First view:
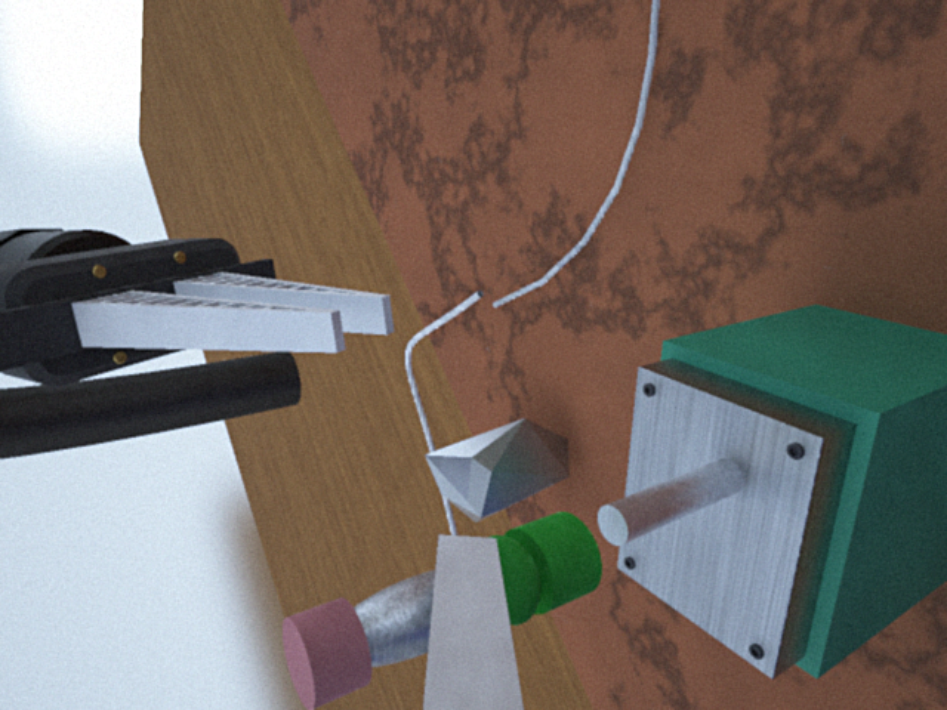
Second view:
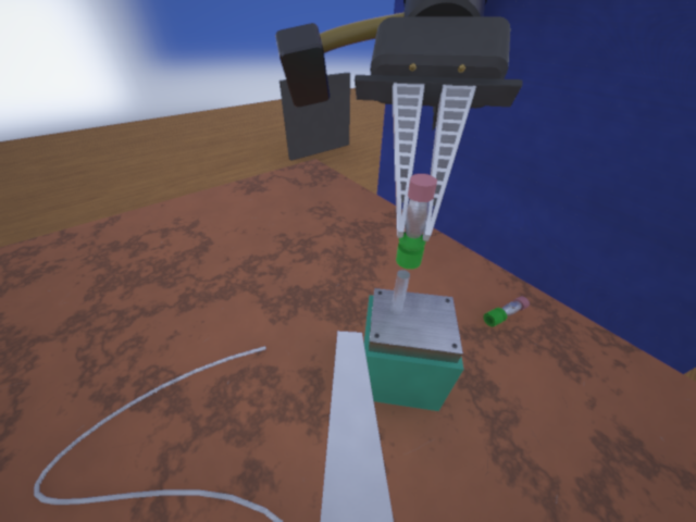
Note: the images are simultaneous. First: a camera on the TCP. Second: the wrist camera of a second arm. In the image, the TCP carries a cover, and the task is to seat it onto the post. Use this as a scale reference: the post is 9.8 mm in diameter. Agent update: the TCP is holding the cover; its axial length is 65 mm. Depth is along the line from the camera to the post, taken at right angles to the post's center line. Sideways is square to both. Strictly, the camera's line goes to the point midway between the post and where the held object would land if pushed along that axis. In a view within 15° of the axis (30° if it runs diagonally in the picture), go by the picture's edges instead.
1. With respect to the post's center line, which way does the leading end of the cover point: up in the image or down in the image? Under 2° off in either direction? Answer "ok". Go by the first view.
ok
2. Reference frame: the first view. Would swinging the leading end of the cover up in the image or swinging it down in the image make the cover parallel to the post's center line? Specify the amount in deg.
1° up
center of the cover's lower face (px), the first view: [573, 551]
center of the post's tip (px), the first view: [612, 525]
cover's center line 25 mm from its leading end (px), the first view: [483, 588]
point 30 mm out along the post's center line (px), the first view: [511, 568]
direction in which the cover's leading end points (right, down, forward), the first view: [0.84, -0.15, 0.53]
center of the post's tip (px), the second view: [403, 274]
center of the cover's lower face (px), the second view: [408, 260]
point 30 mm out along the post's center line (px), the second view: [409, 244]
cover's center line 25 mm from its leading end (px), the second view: [413, 234]
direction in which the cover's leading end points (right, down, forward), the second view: [0.01, 0.74, 0.67]
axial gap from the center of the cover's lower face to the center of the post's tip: 13.2 mm
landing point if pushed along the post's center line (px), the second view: [405, 273]
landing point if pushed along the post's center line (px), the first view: [615, 533]
